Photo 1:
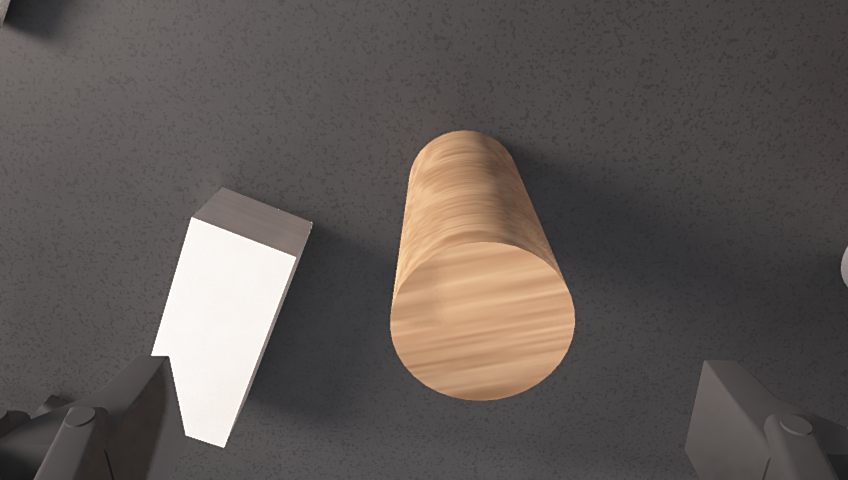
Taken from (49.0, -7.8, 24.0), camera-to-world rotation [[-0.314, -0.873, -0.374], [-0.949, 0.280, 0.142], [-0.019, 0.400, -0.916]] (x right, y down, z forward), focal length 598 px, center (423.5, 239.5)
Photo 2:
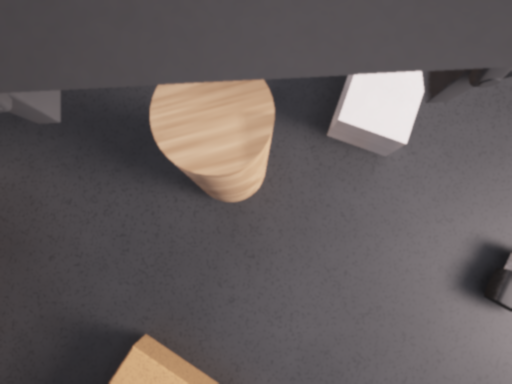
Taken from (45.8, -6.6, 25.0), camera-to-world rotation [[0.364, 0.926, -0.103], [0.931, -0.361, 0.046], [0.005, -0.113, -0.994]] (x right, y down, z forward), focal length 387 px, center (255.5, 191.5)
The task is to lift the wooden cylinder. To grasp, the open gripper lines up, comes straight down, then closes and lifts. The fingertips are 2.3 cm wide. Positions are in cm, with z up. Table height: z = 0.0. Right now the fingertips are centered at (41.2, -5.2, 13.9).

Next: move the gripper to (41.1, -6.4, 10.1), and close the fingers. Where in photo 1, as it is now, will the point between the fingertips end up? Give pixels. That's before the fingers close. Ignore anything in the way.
(478, 303)

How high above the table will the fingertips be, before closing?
10.1 cm

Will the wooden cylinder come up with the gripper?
Yes.

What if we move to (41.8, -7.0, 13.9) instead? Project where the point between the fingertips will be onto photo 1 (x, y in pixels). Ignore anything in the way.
(507, 361)

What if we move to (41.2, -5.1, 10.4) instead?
(430, 317)

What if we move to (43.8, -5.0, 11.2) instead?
(392, 247)

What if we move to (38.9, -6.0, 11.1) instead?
(488, 396)

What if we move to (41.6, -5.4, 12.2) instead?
(437, 341)

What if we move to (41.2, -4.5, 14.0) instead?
(401, 415)

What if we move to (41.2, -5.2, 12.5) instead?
(434, 364)
